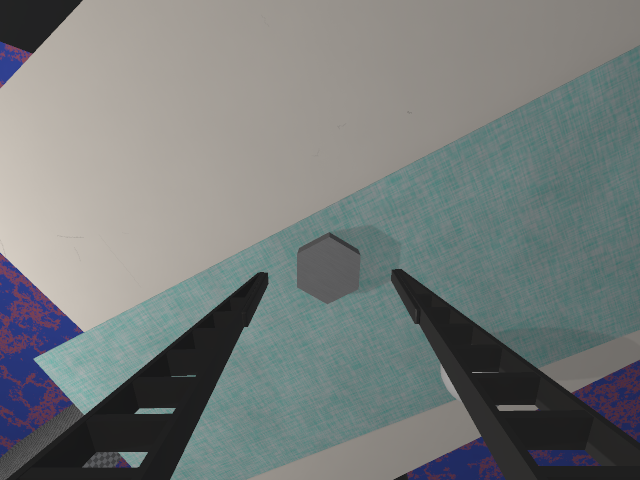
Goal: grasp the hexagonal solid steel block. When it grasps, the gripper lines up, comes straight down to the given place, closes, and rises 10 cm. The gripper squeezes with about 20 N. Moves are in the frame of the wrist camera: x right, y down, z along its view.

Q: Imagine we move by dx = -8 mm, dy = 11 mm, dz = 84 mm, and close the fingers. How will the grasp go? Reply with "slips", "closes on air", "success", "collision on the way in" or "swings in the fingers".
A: closes on air

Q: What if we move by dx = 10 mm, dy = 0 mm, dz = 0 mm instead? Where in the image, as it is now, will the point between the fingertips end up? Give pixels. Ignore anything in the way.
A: [348, 276]

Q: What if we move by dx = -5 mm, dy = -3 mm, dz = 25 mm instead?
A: [320, 265]

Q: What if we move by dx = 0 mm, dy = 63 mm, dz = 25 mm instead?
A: [327, 376]

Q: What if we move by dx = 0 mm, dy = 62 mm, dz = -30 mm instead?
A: [331, 441]

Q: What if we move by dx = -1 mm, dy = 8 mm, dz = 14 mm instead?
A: [326, 287]

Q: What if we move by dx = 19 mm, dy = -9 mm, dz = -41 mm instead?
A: [386, 266]

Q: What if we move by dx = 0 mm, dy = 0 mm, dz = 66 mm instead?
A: [326, 264]

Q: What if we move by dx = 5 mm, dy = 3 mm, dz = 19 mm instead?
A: [337, 278]
